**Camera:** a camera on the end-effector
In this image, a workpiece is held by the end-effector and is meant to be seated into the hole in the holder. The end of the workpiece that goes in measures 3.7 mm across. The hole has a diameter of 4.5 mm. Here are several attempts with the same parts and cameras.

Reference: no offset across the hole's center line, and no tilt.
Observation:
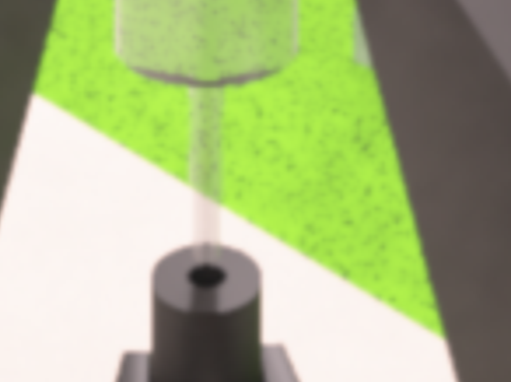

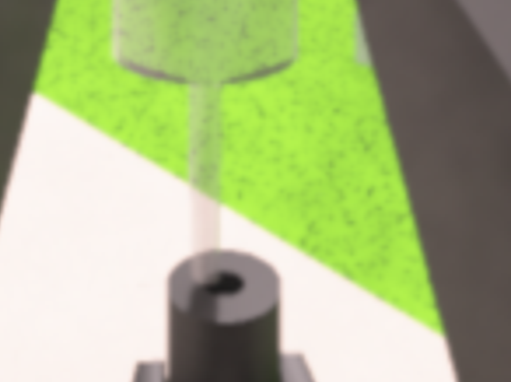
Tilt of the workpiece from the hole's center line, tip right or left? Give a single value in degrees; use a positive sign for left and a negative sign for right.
0
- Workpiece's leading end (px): [205, 275]
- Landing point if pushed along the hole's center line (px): [205, 285]

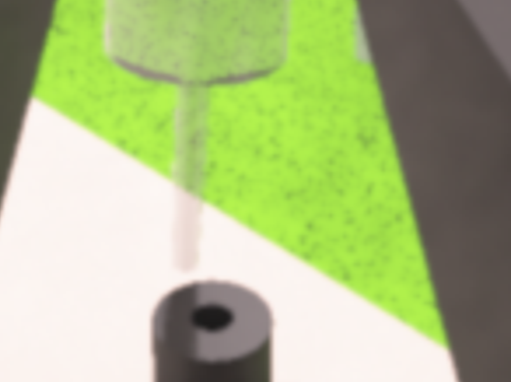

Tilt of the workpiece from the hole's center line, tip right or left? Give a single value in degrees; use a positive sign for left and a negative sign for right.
3
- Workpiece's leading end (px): [184, 264]
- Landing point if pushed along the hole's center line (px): [184, 267]

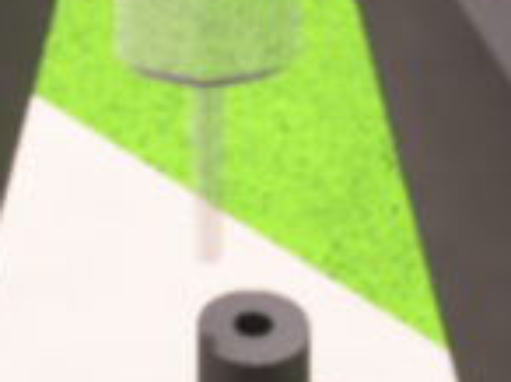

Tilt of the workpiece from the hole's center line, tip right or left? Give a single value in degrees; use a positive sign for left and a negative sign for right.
0
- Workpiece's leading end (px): [207, 257]
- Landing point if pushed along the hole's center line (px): [207, 305]

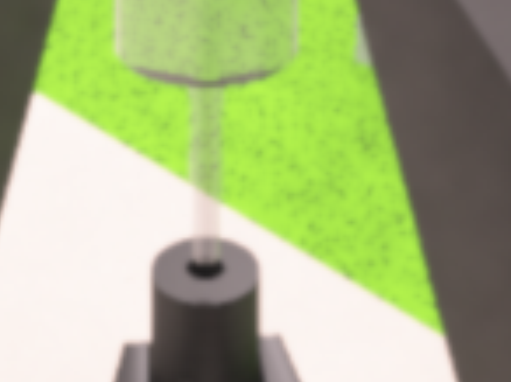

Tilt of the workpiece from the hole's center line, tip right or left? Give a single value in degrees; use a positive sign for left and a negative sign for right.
0
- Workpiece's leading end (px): [206, 255]
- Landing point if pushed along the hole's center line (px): [206, 286]

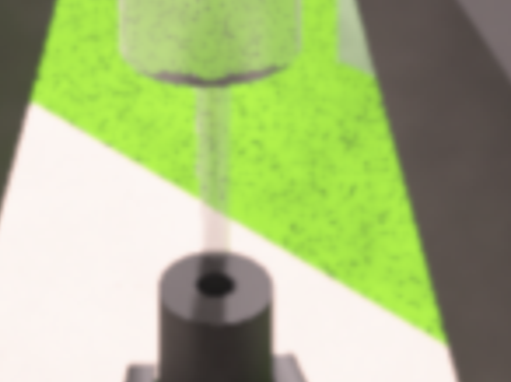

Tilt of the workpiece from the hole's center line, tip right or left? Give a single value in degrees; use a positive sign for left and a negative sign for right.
-1
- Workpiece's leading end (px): [215, 249]
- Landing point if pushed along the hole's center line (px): [215, 251]
